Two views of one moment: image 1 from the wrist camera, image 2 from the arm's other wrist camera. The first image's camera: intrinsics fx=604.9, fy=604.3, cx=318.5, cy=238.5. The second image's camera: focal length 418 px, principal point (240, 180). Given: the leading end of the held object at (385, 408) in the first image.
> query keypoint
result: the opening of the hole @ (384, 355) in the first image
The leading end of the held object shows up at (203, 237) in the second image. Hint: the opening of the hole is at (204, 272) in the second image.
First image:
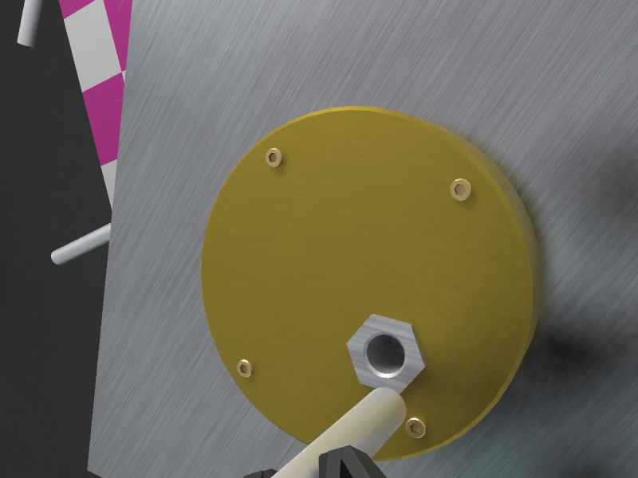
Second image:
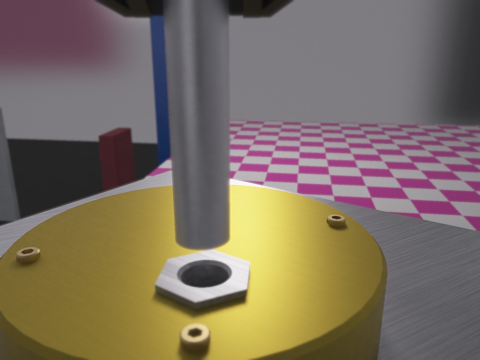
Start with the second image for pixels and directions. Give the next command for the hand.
Shift the held object 10.7 mm away from the camera. Then push it straight in.
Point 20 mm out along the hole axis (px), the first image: (356, 375)
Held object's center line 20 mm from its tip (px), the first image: (354, 438)
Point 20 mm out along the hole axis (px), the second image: (202, 188)
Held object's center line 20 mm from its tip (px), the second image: (200, 134)
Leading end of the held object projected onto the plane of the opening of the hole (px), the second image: (204, 300)
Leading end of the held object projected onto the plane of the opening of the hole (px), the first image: (403, 391)
